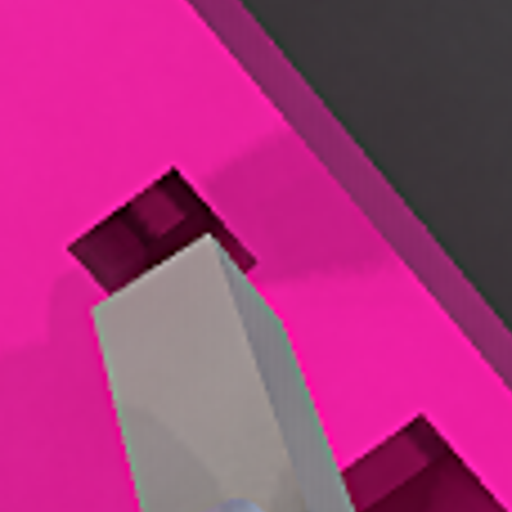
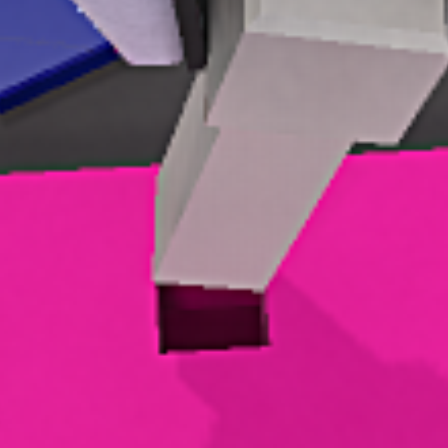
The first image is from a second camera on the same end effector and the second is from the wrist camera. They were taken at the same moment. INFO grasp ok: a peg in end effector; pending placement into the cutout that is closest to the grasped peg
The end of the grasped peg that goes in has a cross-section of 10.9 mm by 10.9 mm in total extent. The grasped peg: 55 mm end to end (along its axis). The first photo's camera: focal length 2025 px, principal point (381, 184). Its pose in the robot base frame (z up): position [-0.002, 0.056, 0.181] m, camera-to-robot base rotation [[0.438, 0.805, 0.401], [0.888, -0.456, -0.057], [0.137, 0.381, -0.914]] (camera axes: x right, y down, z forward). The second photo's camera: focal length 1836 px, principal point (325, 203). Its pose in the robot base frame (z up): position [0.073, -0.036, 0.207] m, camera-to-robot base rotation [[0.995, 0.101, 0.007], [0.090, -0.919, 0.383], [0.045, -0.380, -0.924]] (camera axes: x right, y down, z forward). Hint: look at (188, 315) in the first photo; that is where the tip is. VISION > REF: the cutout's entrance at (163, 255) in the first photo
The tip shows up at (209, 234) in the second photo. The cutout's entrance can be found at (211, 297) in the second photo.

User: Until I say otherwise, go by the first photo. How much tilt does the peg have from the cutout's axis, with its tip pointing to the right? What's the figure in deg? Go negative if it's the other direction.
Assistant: -7
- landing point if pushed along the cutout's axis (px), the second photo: (211, 281)
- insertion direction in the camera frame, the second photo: [-0.05, 0.38, 0.92]
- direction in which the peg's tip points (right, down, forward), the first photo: [-0.26, -0.51, 0.82]
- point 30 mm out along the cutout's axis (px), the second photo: (207, 186)
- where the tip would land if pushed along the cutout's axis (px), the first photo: (180, 244)
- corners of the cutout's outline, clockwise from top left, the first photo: (65, 247), (174, 166), (258, 263), (152, 341)
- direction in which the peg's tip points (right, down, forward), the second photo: [-0.24, 0.39, 0.89]
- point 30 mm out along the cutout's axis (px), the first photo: (179, 430)
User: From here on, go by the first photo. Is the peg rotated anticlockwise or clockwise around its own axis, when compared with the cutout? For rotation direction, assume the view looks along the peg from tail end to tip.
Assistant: clockwise
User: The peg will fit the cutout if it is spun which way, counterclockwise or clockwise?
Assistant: counterclockwise
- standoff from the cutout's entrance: 13.7 mm
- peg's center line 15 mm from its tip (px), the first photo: (225, 433)
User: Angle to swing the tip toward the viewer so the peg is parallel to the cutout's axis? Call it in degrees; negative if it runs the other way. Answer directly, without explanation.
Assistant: -9
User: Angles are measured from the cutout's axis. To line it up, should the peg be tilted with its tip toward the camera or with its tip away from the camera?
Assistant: Tilt it 9° with its tip away from the camera.
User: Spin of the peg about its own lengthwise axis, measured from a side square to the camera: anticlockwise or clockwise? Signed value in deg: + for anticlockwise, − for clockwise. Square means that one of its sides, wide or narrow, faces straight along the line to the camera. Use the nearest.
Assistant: 18
